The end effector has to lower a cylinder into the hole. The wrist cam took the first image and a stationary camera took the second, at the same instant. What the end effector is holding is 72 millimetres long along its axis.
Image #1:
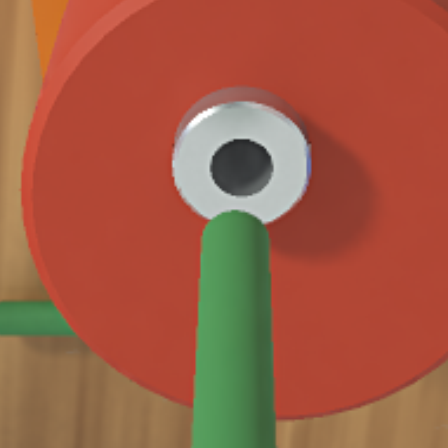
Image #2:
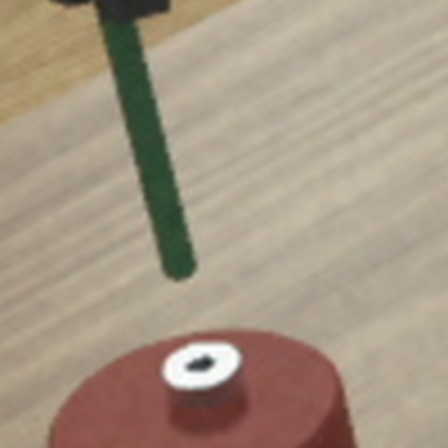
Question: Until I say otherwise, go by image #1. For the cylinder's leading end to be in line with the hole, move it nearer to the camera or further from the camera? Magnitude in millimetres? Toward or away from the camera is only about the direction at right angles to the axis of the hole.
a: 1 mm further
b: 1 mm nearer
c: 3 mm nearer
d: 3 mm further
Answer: a

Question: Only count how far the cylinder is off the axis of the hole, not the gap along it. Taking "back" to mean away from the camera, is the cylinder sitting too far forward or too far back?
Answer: too far forward

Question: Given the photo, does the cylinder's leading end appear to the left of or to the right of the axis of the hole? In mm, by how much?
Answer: Left, 1 mm

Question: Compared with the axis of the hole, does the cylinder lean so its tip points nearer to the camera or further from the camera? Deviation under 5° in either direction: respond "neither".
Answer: neither

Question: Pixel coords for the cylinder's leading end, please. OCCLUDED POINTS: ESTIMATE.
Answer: (235, 236)

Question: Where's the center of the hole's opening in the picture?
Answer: (241, 168)

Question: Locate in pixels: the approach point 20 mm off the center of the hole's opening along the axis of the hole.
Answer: (241, 256)

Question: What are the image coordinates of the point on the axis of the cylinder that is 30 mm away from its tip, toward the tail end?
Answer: (234, 410)

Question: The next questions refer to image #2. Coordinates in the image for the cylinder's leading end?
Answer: (181, 275)

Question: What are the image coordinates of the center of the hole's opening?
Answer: (201, 364)

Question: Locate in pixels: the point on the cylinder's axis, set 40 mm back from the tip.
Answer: (130, 74)

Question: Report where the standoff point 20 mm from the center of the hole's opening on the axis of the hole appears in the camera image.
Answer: (176, 269)

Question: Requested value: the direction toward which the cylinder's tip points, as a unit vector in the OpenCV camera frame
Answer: [0.11, 0.80, 0.59]

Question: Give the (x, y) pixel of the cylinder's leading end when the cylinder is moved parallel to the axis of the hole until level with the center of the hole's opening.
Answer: (203, 360)

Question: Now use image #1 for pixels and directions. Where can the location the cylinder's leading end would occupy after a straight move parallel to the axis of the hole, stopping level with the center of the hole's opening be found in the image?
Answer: (236, 158)
